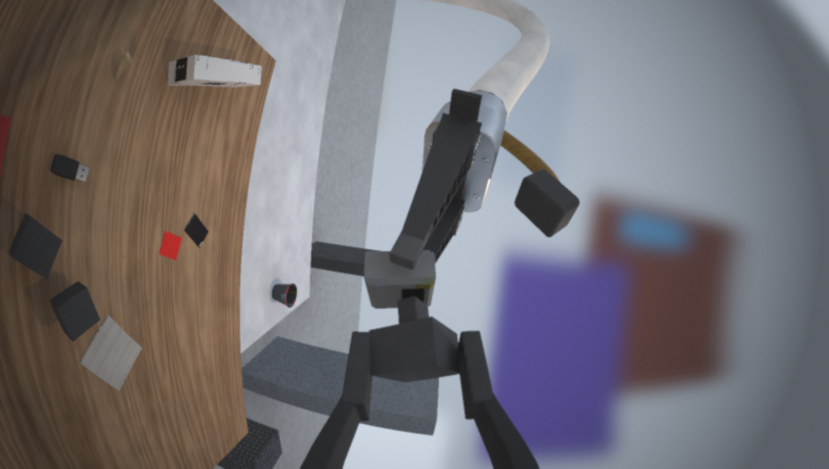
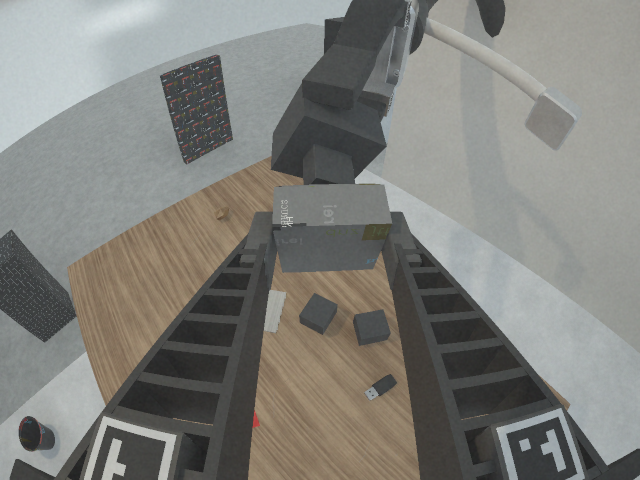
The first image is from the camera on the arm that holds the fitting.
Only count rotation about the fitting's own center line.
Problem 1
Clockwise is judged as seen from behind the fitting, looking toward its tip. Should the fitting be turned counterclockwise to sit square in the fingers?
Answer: no
